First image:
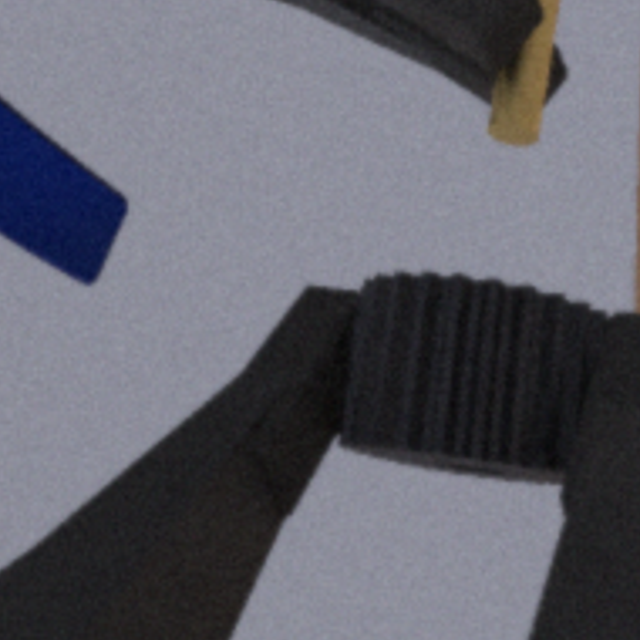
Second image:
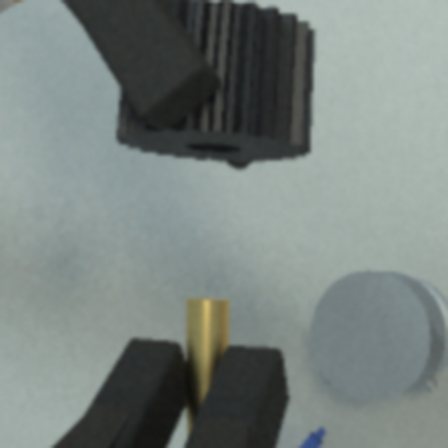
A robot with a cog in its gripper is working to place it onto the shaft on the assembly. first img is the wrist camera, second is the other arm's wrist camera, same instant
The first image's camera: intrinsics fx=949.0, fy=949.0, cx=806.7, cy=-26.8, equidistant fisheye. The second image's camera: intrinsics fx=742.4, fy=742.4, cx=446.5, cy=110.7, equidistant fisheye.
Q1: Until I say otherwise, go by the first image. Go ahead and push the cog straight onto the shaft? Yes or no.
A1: Yes. It's lined up and straight, so guide it straight on.
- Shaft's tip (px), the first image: (512, 135)
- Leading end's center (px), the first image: (488, 311)
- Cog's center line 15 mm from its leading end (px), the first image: (475, 429)
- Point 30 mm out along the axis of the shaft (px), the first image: (483, 356)
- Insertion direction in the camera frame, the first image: [0.00, -0.82, 0.58]
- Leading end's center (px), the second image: (213, 147)
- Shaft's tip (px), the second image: (207, 298)
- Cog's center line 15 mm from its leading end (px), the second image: (219, 58)
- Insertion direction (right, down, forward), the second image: [0.00, 0.98, -0.21]
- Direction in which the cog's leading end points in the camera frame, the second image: [0.00, 0.98, -0.21]
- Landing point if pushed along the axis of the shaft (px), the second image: (207, 298)
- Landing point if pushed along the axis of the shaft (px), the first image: (512, 135)
